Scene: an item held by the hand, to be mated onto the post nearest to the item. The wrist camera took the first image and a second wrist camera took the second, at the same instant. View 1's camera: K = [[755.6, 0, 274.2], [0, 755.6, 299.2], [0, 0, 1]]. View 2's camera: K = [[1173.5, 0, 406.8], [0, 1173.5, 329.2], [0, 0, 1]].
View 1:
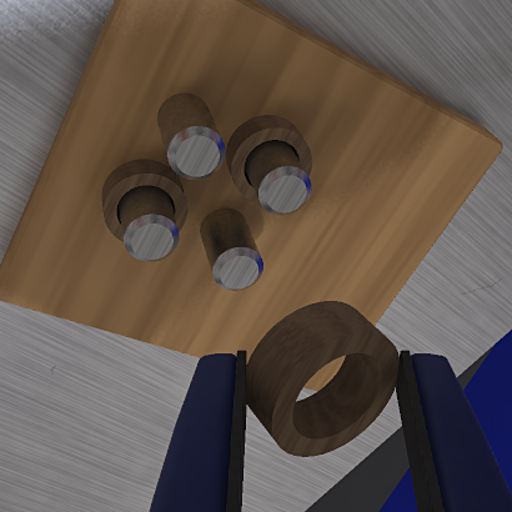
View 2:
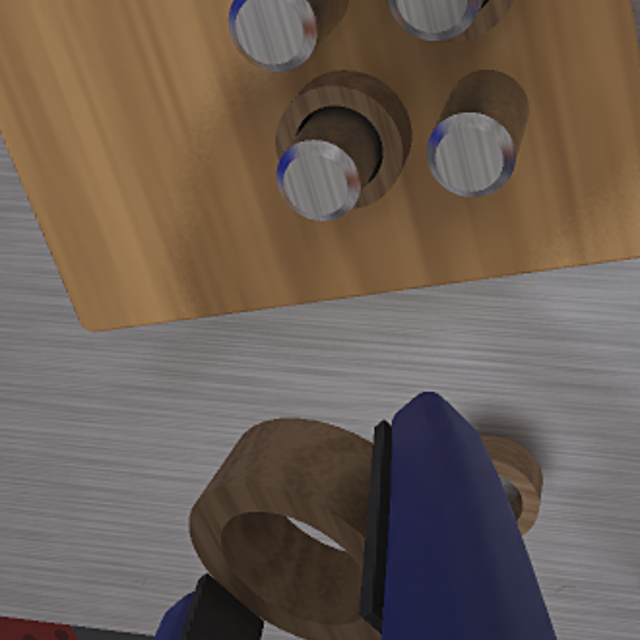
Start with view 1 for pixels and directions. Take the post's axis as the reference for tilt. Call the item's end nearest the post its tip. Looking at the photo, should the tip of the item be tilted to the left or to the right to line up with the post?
To the right.
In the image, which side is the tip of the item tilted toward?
Left
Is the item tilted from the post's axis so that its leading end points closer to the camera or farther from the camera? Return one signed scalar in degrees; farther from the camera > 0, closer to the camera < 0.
-5
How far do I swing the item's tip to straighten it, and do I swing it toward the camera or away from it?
5°, away from the camera
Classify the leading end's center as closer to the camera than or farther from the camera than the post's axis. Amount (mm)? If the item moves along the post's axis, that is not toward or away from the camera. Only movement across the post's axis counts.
0 mm
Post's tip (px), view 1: (197, 156)
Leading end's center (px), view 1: (305, 361)
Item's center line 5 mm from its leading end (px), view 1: (322, 380)
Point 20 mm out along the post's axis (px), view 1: (211, 194)
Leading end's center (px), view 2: (335, 500)
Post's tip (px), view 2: (469, 159)
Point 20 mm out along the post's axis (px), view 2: (450, 210)
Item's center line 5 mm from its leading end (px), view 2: (314, 537)
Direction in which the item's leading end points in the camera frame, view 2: [0.38, -0.62, 0.69]
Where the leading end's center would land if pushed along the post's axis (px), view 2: (455, 186)
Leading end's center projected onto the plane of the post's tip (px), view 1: (216, 147)
